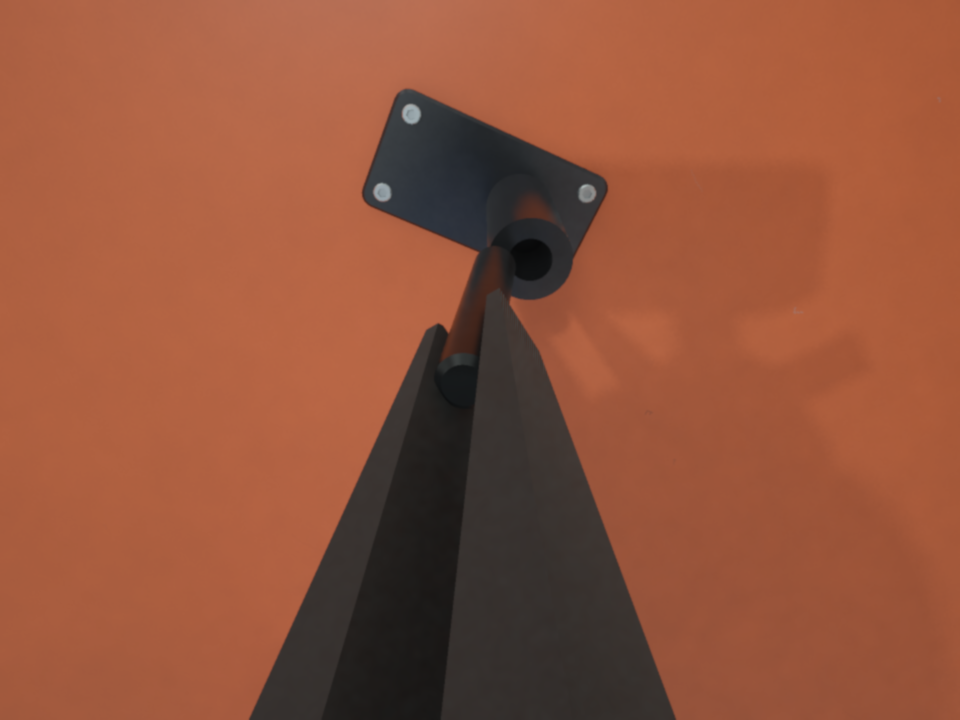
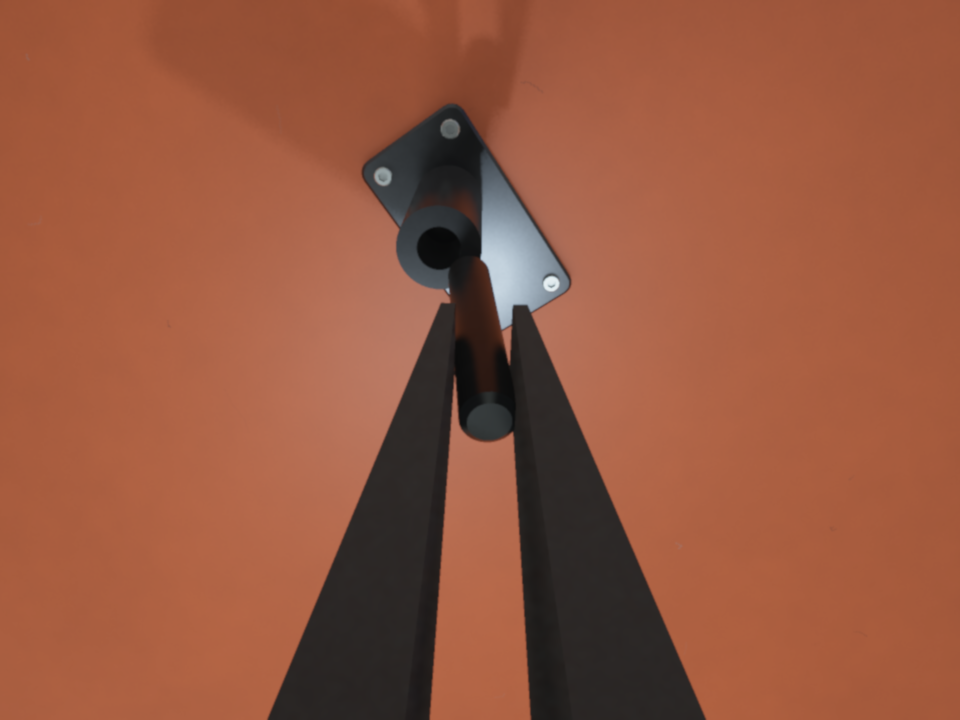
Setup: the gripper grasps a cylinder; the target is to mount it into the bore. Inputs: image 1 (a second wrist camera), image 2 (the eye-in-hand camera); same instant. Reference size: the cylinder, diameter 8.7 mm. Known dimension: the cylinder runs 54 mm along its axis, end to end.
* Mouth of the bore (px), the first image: (530, 260)
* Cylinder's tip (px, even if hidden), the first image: (495, 264)
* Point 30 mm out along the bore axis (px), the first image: (541, 313)
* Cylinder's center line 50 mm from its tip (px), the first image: (467, 371)
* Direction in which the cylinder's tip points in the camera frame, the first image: [0.09, -0.43, 0.90]
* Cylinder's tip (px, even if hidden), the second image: (468, 273)
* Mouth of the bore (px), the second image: (438, 248)
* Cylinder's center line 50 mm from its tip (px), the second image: (487, 404)
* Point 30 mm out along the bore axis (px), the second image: (428, 299)
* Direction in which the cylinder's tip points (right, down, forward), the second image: [-0.07, -0.49, 0.87]
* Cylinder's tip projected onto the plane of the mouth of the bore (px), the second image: (468, 267)
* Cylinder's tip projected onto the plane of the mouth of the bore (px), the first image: (494, 259)

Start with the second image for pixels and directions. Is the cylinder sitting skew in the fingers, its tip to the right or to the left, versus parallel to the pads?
Left

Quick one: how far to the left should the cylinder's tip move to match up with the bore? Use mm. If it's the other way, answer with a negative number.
+6.9

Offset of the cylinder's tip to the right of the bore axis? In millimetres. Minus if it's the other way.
+6.9

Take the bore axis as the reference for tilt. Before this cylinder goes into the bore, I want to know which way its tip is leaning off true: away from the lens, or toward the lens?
Toward the lens

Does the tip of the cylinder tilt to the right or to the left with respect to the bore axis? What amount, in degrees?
Left, 5 degrees

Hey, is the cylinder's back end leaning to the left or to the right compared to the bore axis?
Right

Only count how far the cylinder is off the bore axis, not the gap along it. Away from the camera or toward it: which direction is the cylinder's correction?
Toward the camera.

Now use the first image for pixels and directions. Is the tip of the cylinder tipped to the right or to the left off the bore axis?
Right

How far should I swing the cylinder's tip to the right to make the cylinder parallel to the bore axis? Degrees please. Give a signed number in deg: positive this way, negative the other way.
-5
